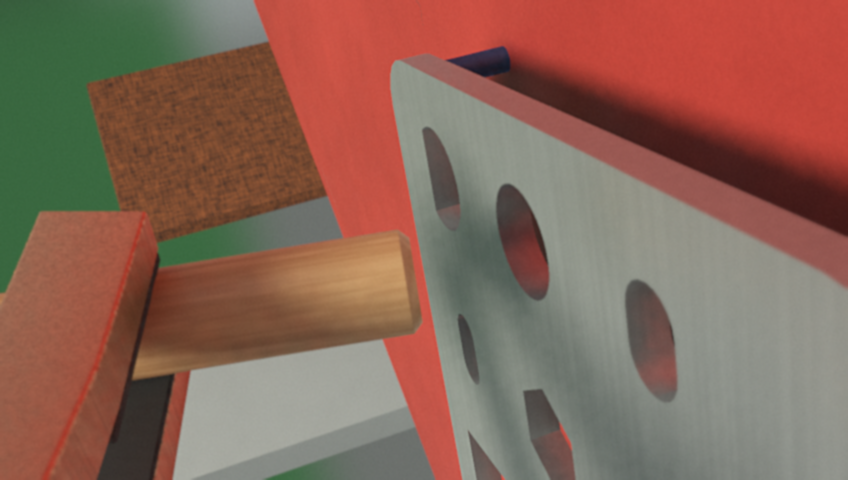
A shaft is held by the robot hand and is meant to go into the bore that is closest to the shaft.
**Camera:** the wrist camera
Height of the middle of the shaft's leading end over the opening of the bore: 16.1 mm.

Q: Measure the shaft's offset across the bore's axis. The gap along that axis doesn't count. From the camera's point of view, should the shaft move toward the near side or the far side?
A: Toward the near side.
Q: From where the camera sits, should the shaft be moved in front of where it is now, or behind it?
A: in front
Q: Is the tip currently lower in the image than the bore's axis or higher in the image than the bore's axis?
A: Lower
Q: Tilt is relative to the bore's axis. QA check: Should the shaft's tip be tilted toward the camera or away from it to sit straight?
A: The tip should be tilted 13° away from the camera.
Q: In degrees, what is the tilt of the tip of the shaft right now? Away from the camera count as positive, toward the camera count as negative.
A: -13°
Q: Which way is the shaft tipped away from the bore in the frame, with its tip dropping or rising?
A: dropping
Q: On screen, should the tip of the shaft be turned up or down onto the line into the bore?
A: up
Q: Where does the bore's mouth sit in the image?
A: (521, 242)
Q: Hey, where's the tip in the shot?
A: (416, 280)
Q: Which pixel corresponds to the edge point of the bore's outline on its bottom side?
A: (539, 300)
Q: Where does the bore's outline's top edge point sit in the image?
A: (503, 184)
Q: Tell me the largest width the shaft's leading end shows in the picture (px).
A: 85
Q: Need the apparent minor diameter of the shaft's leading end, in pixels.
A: 1
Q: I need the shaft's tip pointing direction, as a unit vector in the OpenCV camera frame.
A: [0.99, -0.16, 0.02]
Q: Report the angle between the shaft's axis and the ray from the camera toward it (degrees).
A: 90
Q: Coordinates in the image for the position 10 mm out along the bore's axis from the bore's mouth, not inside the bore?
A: (456, 262)
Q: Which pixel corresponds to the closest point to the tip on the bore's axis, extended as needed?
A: (415, 274)
